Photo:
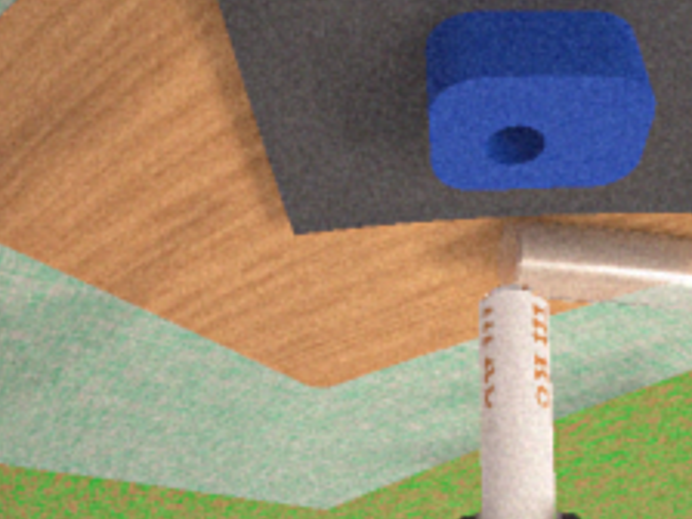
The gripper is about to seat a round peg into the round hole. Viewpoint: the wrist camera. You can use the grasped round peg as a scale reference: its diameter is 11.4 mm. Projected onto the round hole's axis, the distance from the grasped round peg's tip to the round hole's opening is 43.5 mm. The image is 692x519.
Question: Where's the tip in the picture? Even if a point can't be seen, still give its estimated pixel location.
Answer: (512, 294)
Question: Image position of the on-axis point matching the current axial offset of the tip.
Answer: (540, 324)
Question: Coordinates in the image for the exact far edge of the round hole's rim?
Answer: (517, 164)
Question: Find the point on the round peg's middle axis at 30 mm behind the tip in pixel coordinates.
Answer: (517, 470)
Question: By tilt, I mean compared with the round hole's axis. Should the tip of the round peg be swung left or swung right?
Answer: It should be swung left.
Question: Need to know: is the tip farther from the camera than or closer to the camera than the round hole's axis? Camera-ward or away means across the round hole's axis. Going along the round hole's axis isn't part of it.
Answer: closer
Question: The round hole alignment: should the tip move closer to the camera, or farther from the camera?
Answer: farther
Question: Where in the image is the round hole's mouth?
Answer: (515, 145)
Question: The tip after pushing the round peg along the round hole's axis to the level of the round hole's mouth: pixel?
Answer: (489, 109)
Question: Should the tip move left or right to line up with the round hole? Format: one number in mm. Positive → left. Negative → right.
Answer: -4.1
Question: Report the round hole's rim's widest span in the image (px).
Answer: 61 px
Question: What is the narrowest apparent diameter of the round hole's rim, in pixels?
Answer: 38 px
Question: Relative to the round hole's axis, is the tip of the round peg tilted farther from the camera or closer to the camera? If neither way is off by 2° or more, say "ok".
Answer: closer
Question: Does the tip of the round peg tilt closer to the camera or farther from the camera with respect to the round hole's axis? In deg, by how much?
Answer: closer, 5.8°
